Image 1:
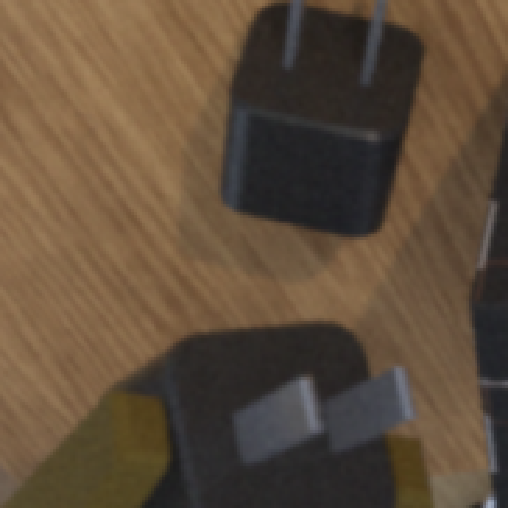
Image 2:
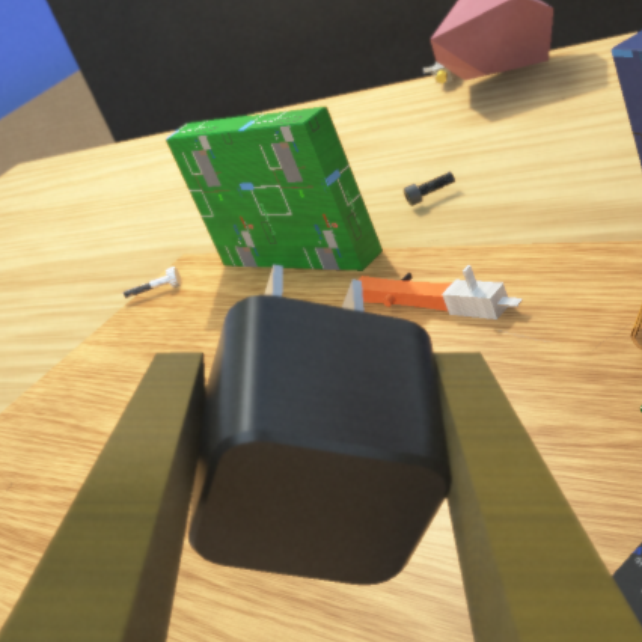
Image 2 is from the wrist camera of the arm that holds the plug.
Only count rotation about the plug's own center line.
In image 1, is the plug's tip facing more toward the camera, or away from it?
Toward

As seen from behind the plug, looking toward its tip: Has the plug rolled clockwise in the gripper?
Yes

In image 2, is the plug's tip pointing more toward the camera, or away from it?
Away
